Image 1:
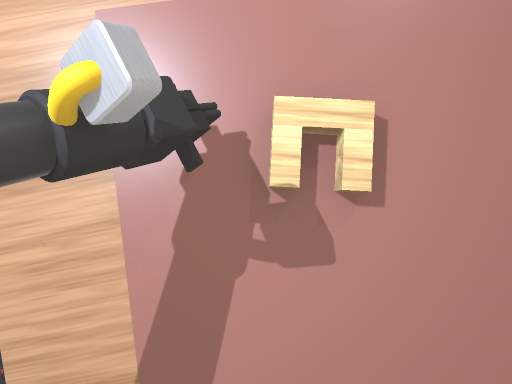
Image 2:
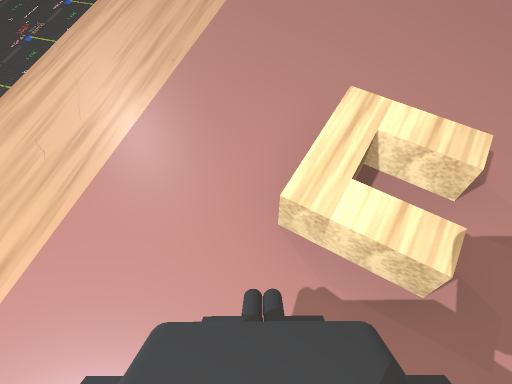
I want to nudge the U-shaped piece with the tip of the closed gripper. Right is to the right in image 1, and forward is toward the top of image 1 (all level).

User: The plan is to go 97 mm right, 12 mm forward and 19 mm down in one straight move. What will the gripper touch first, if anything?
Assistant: The U-shaped piece
